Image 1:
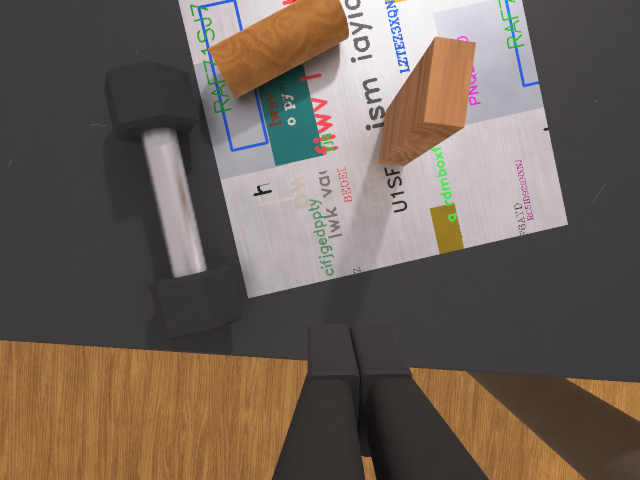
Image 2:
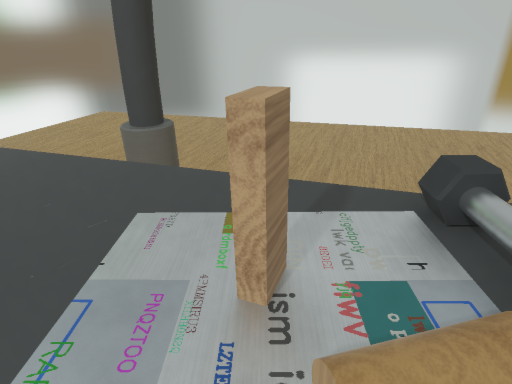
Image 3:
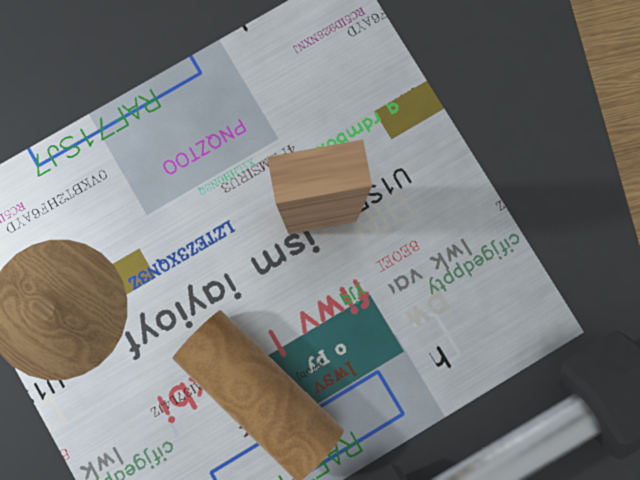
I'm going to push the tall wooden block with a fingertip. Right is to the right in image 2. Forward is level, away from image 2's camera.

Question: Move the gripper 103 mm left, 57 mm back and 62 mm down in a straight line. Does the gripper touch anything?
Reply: No.
